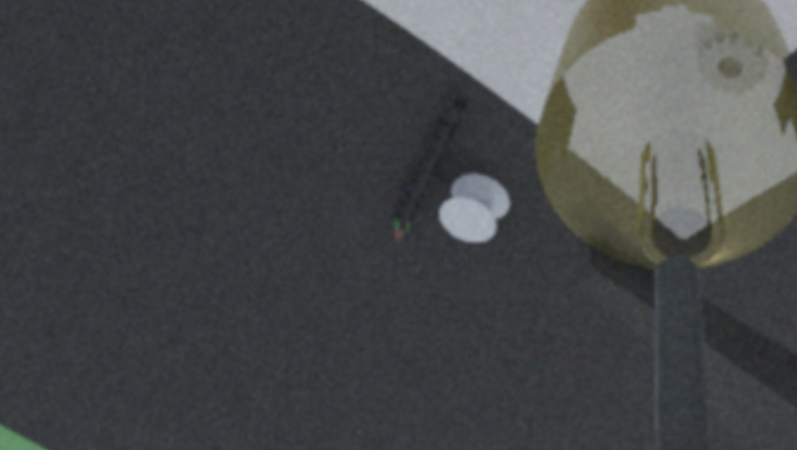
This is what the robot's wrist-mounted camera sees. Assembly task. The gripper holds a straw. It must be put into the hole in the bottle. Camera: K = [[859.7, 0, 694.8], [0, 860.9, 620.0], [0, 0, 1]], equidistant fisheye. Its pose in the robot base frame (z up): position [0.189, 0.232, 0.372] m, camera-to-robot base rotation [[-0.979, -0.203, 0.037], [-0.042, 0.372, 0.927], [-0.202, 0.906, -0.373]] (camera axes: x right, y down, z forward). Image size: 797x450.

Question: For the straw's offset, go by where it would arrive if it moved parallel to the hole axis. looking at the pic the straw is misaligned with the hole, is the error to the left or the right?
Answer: to the left

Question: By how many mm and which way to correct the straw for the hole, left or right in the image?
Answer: 1.0 mm right

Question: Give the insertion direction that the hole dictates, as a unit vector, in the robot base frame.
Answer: [0.22, 0.22, -0.95]

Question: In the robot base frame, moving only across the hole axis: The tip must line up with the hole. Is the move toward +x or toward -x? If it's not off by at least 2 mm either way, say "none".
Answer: none

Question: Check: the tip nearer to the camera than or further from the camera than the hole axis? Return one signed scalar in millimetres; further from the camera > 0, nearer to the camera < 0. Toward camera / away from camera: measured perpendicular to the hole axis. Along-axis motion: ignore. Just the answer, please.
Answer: 4.3

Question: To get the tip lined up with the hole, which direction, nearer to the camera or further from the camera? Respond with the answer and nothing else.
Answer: Nearer

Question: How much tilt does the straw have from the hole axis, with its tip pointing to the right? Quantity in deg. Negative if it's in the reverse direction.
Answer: 0

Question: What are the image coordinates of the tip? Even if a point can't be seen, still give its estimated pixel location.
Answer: (677, 274)

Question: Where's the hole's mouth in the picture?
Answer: (681, 234)

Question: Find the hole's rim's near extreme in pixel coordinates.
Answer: (680, 207)

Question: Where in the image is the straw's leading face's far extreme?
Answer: (678, 292)

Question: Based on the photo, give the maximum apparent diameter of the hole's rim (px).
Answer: 62 px

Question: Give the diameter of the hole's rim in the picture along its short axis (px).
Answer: 52 px

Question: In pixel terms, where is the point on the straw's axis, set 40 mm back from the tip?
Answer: (683, 429)

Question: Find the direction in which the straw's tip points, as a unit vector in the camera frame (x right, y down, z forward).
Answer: [-0.03, -0.83, 0.56]

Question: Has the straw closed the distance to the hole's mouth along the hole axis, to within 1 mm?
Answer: No

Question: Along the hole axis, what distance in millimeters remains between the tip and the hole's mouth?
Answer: 6.9 mm

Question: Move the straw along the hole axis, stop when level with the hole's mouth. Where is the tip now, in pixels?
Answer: (676, 254)

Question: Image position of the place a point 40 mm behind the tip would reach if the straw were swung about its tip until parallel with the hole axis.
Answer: (682, 427)

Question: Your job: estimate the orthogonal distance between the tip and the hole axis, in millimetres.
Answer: 4.4 mm
